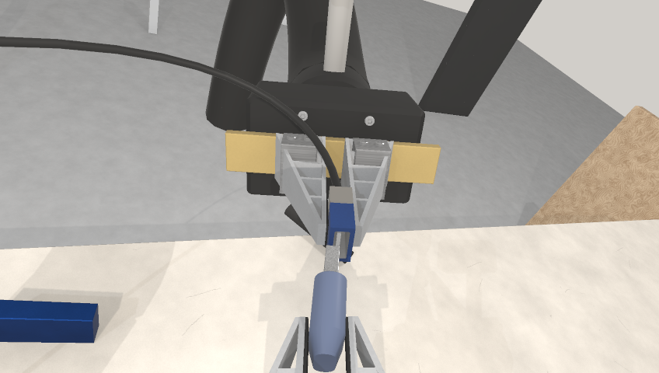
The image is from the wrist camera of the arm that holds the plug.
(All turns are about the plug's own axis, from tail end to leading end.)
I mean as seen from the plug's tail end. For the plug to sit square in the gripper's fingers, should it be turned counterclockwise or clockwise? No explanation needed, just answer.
counterclockwise
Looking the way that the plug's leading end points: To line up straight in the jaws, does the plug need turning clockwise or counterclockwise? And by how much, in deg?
counterclockwise, 3.8°
